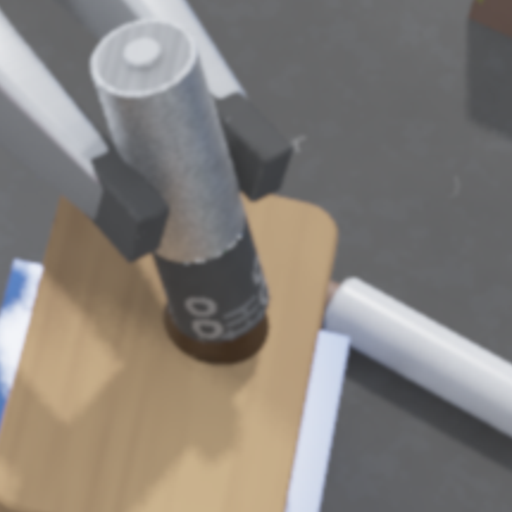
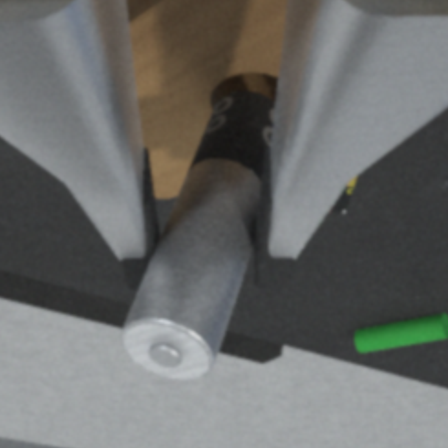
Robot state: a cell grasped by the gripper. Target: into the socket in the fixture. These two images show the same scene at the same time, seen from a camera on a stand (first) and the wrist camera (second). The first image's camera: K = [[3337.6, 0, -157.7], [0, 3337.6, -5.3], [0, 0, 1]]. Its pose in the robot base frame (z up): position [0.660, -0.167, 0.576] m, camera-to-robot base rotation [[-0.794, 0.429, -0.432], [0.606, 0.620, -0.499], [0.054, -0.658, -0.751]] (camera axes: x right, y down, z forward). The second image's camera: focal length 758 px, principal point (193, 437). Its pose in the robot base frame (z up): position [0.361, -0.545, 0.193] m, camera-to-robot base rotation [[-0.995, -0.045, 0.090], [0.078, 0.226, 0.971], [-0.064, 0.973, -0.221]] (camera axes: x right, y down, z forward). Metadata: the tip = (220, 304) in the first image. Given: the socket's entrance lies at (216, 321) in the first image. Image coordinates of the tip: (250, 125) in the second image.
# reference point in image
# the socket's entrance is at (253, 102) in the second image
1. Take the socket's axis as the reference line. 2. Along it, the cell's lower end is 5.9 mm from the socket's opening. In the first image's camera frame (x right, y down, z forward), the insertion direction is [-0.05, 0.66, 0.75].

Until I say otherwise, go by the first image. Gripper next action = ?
Swing the cell's rear end 20° right, pivoting on its tip. Then slide it straight in.
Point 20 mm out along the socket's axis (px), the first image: (231, 256)
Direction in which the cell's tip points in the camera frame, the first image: [0.28, 0.71, 0.65]
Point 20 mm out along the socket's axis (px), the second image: (248, 181)
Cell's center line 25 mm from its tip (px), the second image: (221, 203)
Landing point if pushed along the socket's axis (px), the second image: (251, 102)
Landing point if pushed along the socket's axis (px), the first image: (216, 323)

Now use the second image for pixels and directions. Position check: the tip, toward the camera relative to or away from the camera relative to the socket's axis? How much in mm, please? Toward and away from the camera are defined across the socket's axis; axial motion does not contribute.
0.3 mm away

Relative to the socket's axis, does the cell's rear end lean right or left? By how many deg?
12° left

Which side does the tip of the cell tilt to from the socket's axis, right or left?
Right
